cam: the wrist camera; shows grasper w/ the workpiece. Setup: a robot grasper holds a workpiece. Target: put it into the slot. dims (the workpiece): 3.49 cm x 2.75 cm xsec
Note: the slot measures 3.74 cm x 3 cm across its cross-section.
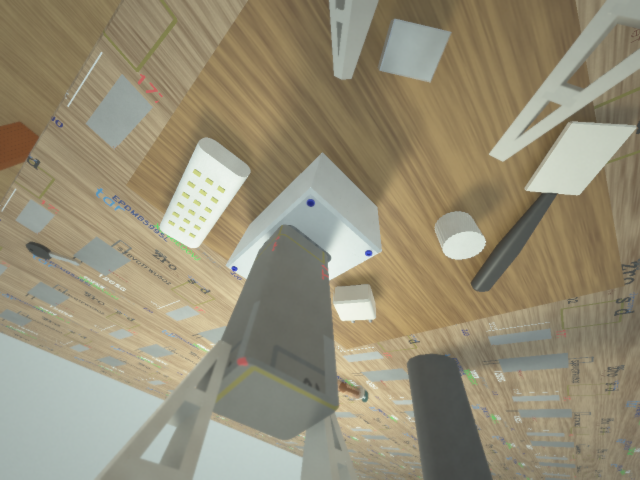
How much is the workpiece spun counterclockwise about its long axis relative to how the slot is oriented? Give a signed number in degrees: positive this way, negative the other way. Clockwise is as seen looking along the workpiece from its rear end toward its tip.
3

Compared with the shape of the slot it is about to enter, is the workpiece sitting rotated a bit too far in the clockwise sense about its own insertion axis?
No

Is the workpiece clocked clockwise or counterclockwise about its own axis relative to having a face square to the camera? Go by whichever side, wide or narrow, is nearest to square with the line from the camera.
Clockwise

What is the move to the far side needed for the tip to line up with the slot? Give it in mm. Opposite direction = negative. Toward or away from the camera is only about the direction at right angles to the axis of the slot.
2.8

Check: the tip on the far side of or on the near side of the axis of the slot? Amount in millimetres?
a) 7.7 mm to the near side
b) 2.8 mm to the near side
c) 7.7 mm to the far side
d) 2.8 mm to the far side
b

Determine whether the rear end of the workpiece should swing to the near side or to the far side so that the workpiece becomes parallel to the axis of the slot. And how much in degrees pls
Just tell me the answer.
Far side, 15°

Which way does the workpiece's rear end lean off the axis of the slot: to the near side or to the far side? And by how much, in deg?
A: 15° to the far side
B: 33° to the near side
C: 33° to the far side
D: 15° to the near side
D
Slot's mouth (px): (296, 252)
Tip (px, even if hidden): (293, 254)
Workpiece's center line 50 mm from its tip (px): (282, 319)
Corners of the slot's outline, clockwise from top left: (259, 246), (288, 221), (335, 258), (303, 277)
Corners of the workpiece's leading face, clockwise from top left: (284, 223), (327, 256), (300, 281), (258, 252)
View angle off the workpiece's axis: 32°
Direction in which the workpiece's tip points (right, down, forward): [-0.01, -0.45, 0.90]
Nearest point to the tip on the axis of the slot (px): (295, 258)
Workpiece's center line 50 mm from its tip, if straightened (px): (268, 335)
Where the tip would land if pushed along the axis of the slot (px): (295, 248)
